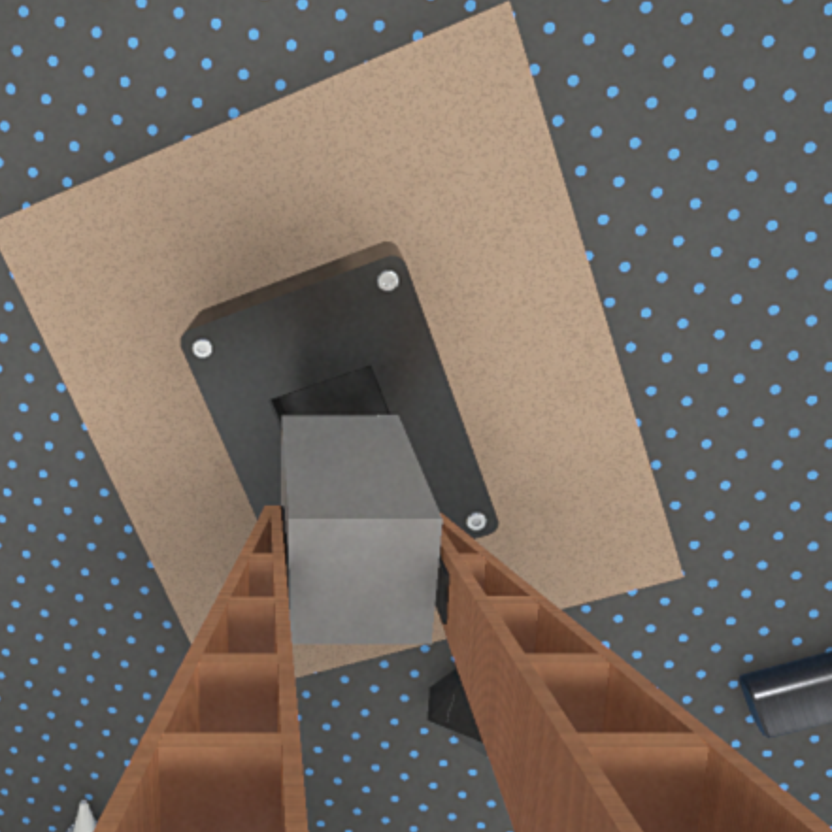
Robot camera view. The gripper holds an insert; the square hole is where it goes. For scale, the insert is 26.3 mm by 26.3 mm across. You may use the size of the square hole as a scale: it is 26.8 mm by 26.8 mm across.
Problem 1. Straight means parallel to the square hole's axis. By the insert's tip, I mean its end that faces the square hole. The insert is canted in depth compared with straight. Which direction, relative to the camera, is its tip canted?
Toward the camera

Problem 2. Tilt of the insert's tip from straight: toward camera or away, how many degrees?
Toward, 2°

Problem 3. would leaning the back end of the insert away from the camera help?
no

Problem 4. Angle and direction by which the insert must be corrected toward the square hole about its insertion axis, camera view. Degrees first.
22° counterclockwise

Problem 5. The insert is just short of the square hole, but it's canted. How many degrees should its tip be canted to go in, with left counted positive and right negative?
-6°
